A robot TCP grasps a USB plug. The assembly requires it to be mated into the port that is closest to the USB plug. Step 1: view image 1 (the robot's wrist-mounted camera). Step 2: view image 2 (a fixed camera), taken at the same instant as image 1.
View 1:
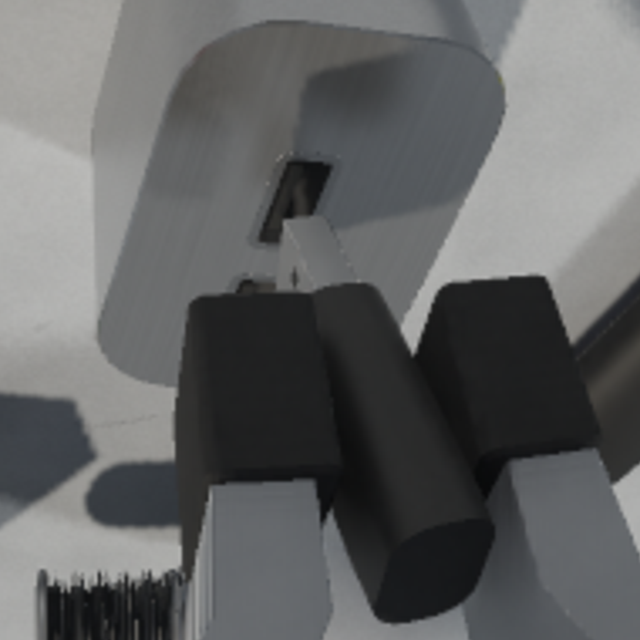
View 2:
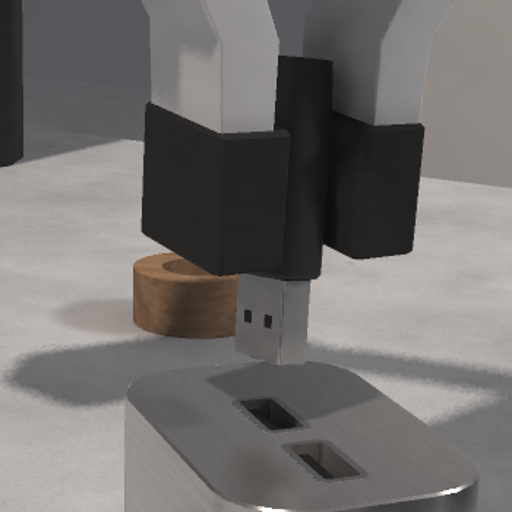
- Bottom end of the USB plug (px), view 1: (298, 260)
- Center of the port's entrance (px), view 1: (294, 203)
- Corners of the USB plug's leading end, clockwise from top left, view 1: (283, 217), (325, 213), (313, 301), (272, 306)
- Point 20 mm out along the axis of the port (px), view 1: (323, 341)
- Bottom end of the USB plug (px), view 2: (269, 358)
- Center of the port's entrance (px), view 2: (270, 414)
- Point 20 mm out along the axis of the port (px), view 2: (275, 279)
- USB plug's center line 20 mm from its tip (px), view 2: (277, 216)
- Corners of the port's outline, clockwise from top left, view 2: (237, 401), (271, 398), (305, 427), (270, 431)
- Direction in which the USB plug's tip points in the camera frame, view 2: [-0.08, 0.99, 0.14]
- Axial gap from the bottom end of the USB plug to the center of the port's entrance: 9 mm
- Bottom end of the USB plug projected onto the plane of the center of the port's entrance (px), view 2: (267, 415)
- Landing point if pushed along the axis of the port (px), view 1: (287, 205)
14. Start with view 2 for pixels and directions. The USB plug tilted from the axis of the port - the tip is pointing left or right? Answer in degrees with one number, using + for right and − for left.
-1
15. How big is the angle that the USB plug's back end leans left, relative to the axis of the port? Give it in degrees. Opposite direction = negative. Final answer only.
-1
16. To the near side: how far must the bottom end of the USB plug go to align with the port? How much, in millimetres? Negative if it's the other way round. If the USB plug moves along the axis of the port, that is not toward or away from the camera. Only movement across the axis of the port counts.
-1
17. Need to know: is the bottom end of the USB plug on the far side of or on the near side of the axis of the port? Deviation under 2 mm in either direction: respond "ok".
ok
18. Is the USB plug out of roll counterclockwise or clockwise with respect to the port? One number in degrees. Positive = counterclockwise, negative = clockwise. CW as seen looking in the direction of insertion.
10
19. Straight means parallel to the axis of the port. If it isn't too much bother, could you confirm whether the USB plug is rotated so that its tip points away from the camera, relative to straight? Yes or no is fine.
No
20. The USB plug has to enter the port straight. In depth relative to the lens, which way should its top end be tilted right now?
Toward the lens
